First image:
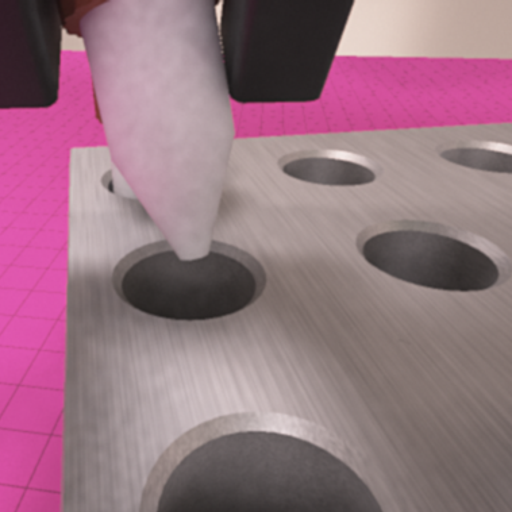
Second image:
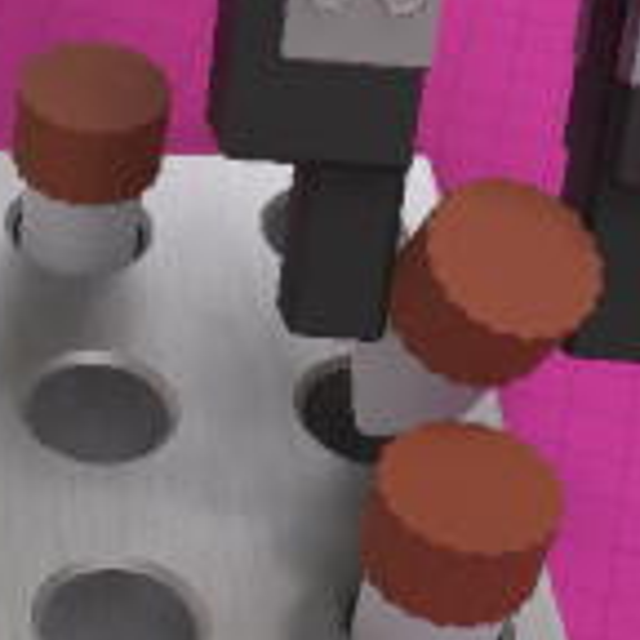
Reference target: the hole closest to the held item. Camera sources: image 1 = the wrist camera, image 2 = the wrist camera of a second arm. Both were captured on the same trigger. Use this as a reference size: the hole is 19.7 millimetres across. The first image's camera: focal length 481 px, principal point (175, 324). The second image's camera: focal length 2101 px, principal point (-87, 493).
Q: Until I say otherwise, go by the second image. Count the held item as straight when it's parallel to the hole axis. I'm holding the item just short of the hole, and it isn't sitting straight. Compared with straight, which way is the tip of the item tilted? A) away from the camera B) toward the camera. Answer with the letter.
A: A
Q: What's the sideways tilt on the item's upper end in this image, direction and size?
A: Right, 14°
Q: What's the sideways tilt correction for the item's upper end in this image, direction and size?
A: Left, 14°
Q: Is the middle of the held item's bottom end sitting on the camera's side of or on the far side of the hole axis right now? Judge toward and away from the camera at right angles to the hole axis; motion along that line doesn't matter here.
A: Camera's side
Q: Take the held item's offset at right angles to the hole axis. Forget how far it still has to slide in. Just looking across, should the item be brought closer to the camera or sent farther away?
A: farther away
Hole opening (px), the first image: (188, 273)
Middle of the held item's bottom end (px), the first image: (194, 256)
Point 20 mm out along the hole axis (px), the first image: (190, 131)
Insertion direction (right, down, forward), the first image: [0.01, 0.79, 0.61]
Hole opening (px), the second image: (375, 409)
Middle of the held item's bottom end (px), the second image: (370, 421)
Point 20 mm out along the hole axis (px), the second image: (404, 299)
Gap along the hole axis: 1 mm
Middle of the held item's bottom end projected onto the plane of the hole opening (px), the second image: (369, 426)
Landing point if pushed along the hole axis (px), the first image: (194, 261)
